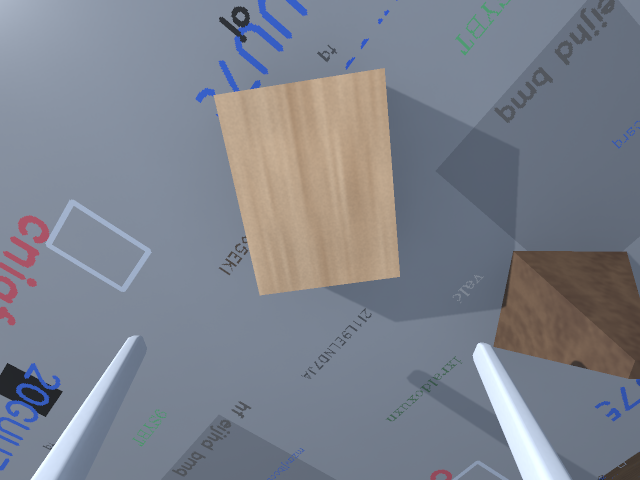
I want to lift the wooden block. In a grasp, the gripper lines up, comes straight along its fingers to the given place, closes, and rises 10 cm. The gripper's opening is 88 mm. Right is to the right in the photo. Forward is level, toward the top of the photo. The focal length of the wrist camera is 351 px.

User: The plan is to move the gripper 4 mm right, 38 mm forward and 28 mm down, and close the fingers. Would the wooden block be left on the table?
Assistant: No

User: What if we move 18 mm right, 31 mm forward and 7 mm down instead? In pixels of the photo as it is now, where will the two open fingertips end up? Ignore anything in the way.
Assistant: [208, 223] and [549, 232]

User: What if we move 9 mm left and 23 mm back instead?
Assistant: [126, 409] and [431, 414]

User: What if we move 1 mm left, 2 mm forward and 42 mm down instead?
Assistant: [192, 269] and [426, 275]
